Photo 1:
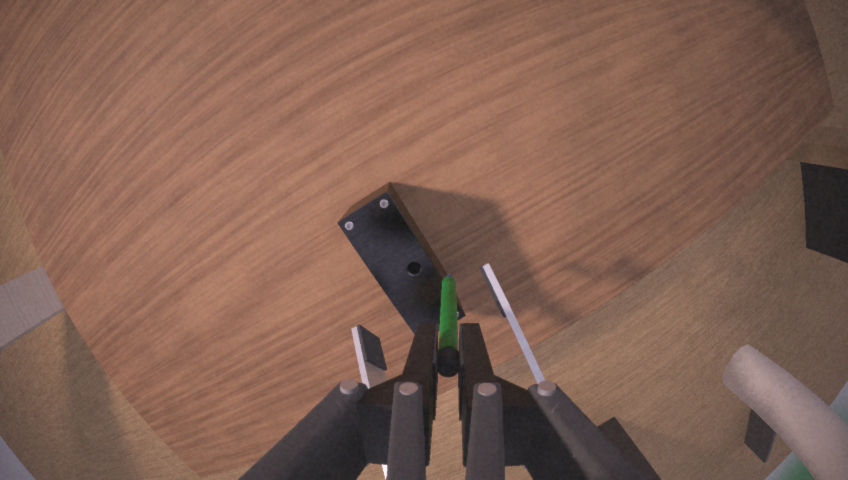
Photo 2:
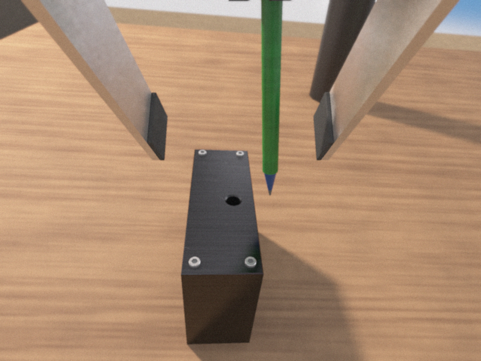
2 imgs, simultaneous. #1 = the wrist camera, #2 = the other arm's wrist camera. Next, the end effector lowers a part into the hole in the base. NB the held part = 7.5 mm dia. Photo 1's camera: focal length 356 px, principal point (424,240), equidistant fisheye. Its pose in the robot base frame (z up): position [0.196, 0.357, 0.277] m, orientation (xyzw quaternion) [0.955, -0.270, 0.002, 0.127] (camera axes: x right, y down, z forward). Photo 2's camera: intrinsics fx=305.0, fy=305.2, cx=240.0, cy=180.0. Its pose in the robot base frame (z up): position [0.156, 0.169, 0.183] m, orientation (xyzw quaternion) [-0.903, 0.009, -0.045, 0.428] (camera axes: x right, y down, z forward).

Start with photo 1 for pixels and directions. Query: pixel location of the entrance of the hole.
(414,268)
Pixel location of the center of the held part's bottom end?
(449,273)
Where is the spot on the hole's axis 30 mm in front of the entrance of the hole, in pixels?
(416,286)
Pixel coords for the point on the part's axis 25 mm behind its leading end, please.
(448,289)
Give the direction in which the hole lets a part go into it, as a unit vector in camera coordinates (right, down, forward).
[-0.07, -0.24, 0.97]
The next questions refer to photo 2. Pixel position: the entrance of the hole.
(233,200)
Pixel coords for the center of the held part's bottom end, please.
(269,195)
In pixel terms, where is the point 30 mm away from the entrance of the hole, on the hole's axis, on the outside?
(237,154)
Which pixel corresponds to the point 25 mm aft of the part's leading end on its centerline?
(270,152)
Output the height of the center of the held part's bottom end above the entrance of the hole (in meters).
0.013
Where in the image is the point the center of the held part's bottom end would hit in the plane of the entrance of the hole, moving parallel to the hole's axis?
(266,213)
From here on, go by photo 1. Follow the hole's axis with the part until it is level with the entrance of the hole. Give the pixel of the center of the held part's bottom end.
(446,267)
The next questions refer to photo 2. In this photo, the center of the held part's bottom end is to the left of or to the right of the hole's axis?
right
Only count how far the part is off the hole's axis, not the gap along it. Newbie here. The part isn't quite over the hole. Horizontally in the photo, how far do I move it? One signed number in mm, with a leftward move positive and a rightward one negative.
+19 mm
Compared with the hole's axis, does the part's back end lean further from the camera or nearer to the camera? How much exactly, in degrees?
3 degrees further
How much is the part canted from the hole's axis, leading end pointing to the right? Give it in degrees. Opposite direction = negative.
7
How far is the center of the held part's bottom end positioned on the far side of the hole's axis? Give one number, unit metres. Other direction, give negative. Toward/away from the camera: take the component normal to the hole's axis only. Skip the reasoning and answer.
-0.007
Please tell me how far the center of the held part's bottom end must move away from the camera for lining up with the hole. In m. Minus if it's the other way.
0.007
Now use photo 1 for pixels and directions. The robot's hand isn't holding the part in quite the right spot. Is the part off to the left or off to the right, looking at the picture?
It's off to the right.
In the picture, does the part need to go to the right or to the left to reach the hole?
It needs to go to the left.
